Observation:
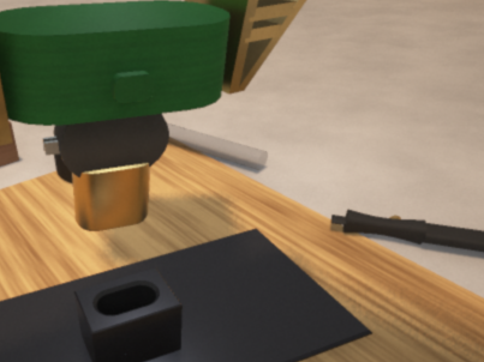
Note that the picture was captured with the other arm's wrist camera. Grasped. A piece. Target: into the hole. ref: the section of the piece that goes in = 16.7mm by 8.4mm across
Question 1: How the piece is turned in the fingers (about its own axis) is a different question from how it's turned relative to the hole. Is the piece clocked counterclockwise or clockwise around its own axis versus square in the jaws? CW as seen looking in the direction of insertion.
clockwise
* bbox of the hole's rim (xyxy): [96, 282, 156, 313]

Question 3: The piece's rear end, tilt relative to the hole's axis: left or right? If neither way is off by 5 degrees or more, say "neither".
neither

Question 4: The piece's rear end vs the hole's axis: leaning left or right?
right
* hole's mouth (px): (126, 297)
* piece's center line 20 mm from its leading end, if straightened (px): (104, 134)
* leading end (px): (111, 217)

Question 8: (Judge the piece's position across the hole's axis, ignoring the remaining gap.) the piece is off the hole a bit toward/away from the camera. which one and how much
toward, 4.9 mm

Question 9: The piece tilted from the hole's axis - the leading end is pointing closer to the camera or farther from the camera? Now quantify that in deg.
2 degrees farther

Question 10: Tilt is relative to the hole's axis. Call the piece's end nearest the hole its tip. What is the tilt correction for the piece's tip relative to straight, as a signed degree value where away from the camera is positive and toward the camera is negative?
-2°
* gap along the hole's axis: 29.8 mm
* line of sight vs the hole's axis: 46 degrees
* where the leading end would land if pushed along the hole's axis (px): (120, 310)
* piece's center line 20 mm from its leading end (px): (111, 135)
